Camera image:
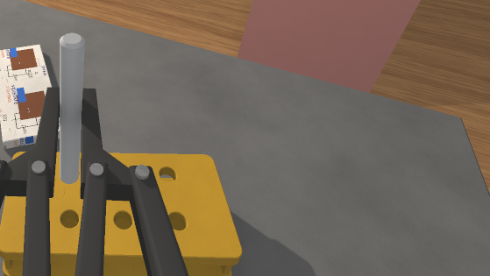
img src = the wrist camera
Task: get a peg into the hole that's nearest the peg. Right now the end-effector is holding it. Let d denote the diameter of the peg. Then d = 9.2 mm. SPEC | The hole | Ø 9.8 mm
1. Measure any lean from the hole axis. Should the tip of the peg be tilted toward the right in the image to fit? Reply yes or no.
yes
